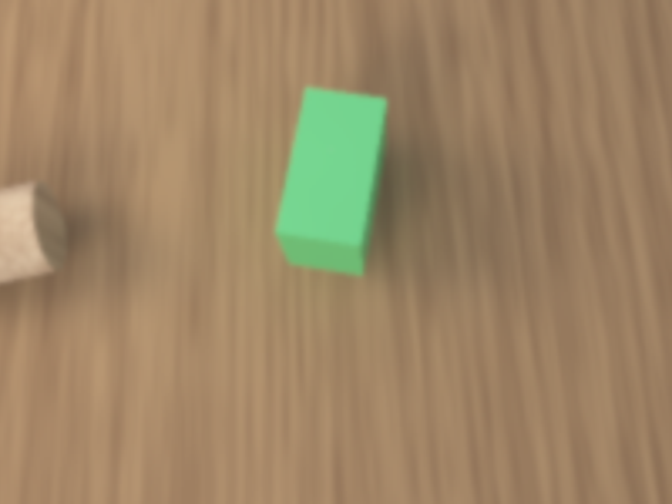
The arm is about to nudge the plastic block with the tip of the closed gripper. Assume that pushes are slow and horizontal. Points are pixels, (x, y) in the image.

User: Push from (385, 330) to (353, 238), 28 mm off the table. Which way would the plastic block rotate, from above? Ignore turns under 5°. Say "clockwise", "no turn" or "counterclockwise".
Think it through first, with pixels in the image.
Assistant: In the image, it goes mostly up.
The center of mass is at (335, 184). Projected to the push's height, it's at (334, 176).
The push's line passes through the center of mass.
Pushing up, through the center of mass, slides it with almost no turn.
Answer: no turn
